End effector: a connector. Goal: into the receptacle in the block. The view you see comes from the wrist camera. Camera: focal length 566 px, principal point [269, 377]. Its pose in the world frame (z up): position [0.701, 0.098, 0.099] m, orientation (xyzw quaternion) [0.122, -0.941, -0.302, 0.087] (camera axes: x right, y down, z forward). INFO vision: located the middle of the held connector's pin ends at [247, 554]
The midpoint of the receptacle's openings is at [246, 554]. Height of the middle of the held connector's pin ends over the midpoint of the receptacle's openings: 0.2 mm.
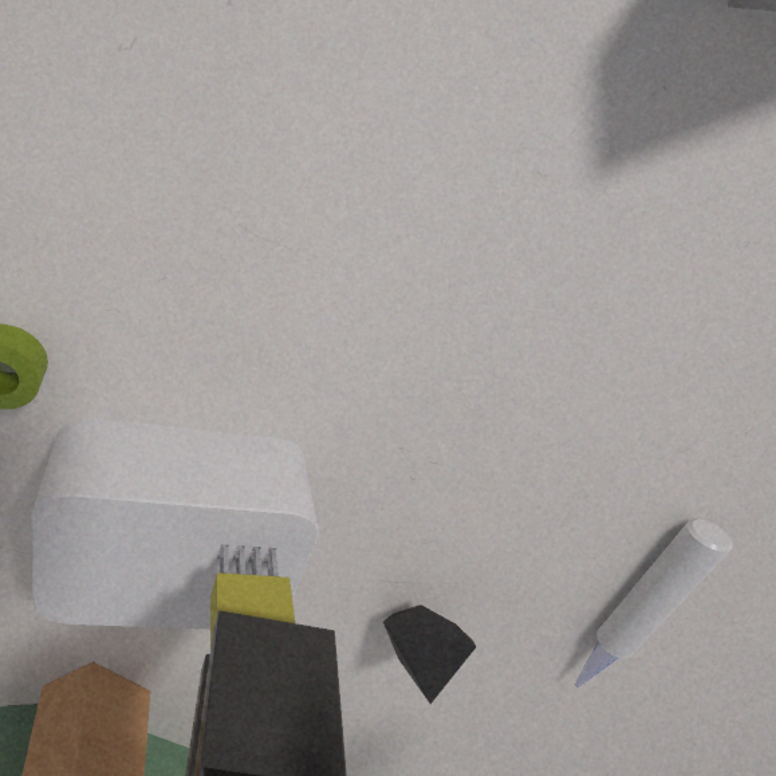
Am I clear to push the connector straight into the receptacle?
Yes. It's lined up and straight, so push it straight in.
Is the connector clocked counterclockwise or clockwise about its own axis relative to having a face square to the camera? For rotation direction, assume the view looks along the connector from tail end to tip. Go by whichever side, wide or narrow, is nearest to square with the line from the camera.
clockwise
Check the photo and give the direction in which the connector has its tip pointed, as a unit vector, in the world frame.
[-0.01, 0.00, -1.00]
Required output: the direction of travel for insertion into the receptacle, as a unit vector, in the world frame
[0.00, 0.00, -1.00]
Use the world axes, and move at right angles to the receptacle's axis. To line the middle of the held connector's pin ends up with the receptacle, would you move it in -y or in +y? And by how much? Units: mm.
0.0 mm
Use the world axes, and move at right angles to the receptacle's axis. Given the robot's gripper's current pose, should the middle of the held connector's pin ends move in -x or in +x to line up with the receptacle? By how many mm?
0.2 mm +x
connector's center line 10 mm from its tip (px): [250, 596]
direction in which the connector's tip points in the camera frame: [-0.08, -0.59, 0.80]
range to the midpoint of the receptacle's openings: 12.9 cm
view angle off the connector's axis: 54°
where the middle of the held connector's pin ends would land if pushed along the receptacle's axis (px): [247, 554]
